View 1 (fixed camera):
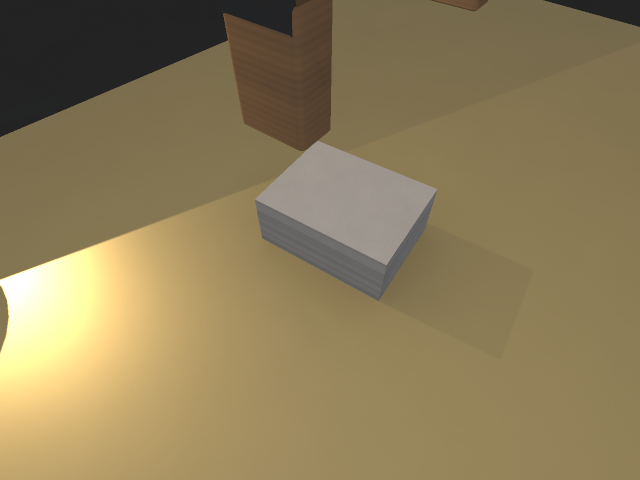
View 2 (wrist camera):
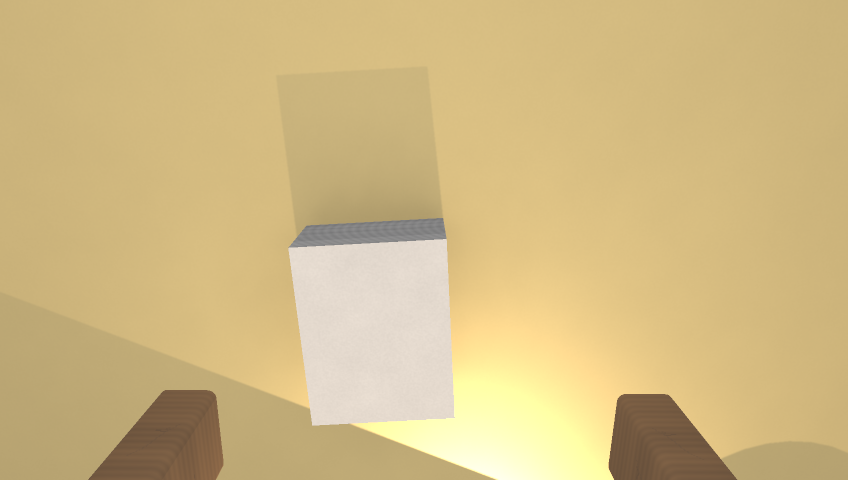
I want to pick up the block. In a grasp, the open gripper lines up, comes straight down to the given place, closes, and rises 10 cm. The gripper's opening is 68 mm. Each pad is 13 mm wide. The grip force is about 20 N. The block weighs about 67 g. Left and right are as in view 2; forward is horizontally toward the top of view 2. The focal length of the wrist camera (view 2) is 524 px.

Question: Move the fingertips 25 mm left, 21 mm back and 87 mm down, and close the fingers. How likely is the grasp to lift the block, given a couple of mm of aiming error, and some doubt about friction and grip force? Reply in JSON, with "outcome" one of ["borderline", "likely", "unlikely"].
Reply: {"outcome": "borderline"}

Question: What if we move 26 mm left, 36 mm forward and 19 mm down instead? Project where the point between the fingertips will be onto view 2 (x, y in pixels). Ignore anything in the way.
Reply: (281, 203)

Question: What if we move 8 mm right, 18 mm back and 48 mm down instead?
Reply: (448, 374)

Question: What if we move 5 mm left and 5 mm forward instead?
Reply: (387, 404)

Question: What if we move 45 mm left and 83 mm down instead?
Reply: (281, 270)

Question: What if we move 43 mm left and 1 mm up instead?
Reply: (169, 435)

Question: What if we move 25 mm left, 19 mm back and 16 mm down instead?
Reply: (298, 459)

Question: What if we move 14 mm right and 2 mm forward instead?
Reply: (496, 418)
